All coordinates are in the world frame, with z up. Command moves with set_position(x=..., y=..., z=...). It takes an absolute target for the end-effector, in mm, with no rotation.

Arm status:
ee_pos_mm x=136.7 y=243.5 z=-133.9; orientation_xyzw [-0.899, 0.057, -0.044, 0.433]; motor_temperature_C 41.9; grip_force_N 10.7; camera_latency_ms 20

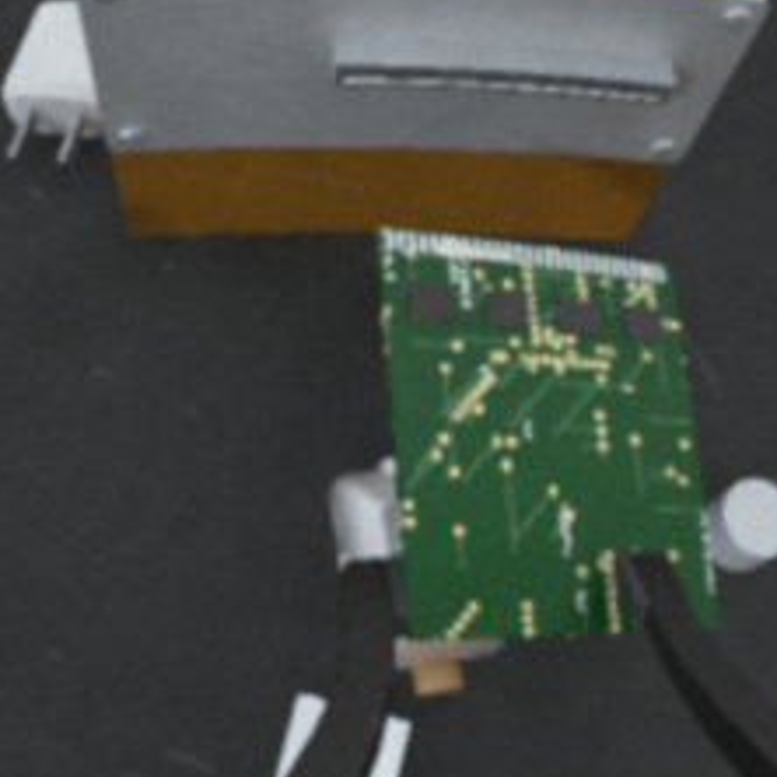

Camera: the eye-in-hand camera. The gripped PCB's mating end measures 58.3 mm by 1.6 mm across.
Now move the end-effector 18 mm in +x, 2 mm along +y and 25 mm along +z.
set_position(x=154.7, y=245.5, z=-108.9)
